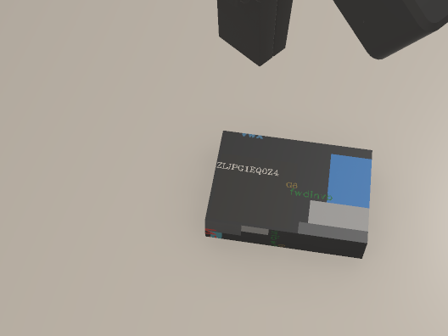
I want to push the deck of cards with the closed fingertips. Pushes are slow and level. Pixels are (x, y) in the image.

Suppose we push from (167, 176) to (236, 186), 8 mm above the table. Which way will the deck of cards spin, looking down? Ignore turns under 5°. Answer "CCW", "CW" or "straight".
straight
